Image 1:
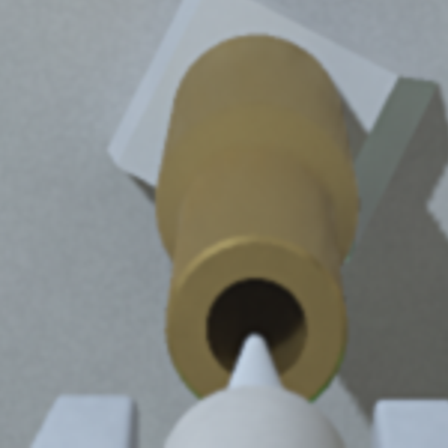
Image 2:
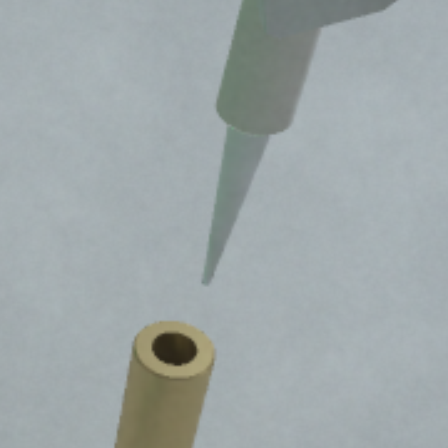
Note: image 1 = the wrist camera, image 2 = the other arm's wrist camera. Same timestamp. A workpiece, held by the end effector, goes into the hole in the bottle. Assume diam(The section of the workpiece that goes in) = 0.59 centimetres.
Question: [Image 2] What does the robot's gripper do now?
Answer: Swing the workpiece's tail end 2.2° left, pivoting on its tip. Move the workpiece 2 mm left and 1 mm toward the camera. Then guide it straight in.
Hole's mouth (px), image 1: [256, 329]
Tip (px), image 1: [255, 345]
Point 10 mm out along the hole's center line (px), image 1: [256, 371]
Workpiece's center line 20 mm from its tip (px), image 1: [255, 433]
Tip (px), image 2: [206, 282]
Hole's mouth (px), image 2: [174, 348]
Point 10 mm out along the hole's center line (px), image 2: [184, 301]
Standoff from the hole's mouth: 13 mm
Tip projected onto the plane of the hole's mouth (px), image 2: [191, 347]
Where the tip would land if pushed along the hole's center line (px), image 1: [255, 291]
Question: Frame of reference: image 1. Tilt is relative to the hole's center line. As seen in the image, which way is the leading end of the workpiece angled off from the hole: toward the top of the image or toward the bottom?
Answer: bottom
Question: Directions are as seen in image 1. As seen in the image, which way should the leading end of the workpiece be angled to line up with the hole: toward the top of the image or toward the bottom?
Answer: top
